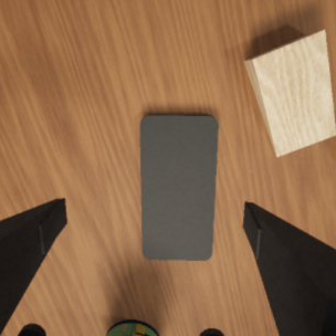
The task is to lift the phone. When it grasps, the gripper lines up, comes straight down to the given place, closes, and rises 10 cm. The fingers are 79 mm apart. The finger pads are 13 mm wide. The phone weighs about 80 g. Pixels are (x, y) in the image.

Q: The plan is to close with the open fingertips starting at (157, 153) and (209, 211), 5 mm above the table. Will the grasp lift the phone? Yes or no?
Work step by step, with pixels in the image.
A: Way in: a finger hits the phone at (152, 158).
Answer: No
